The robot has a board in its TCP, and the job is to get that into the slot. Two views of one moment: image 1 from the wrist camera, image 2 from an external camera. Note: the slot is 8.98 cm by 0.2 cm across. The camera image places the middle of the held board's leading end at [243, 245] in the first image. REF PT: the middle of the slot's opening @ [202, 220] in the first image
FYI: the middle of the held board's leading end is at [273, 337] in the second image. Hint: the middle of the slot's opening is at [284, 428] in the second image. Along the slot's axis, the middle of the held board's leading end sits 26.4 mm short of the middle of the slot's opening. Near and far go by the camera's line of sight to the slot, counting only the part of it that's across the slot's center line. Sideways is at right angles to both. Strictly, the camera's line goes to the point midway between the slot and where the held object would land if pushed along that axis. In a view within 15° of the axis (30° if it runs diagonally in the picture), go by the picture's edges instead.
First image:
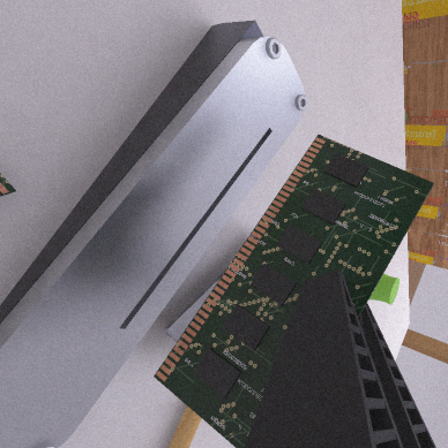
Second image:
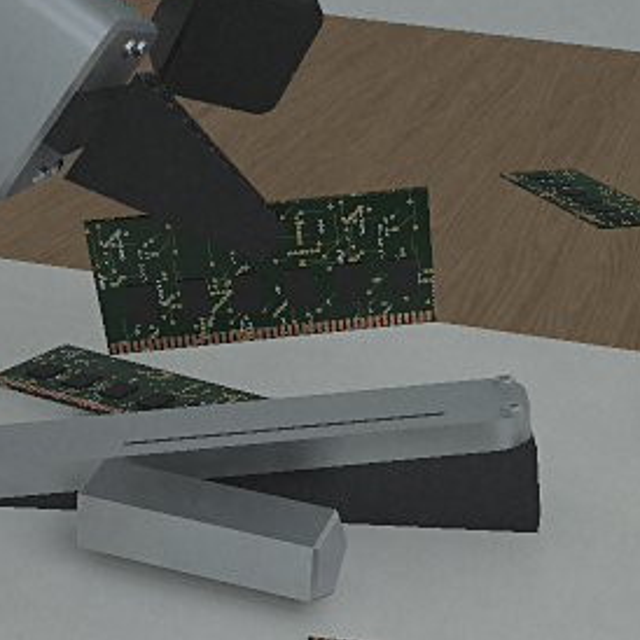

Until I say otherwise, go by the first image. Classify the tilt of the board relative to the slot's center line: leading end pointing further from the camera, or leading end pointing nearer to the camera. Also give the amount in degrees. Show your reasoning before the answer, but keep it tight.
If it were straight, the board would be seen about 43° from end-on
It's seen about 58° from end-on
Its back end leans 58 - 43 = 15° further from the camera, so its leading end points nearer to the camera
Answer: nearer, 15°
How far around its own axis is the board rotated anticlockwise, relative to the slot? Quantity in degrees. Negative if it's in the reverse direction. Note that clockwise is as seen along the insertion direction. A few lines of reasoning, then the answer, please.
Across its leading end, its midline runs from [160, 368] to [315, 140]
Matched to the slot, that would run from [157, 369] to [315, 142]
So it's rolled about 1° anticlockwise
Answer: +1
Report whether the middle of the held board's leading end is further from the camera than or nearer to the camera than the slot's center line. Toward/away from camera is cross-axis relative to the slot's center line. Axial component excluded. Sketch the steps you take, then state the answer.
The first image: leading end at [243, 245], slot at [202, 220]
The second image: leading end at [273, 337], slot at [284, 428]
Let g be the gap along the axis, d the offset away from the first image's camera, and s the offset downward in the first image
s ≈ 0.0 mm
In the first image it looks 13.6 mm out along the axis: 0.57 g + 0.82 d = 13.6
In the second image it looks 25.2 mm out along the axis: 0.93 g - 0.37 d = 25.2
Solving: g = 26.4 mm, d = -1.8 mm
Answer: nearer
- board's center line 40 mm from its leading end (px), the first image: [354, 311]
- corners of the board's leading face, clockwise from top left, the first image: [314, 138], [315, 142], [162, 368], [157, 369]
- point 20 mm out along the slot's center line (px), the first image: [235, 240]
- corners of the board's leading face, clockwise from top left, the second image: [117, 351], [427, 319], [428, 322], [117, 355]
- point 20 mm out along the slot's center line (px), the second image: [276, 361]
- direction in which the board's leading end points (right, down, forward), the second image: [0.06, 0.77, 0.63]
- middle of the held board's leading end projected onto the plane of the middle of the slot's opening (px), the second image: [283, 426]
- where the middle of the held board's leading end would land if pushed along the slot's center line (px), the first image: [198, 218]
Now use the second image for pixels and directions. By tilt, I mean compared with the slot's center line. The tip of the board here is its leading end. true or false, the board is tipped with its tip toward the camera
false
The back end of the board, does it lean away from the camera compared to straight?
No
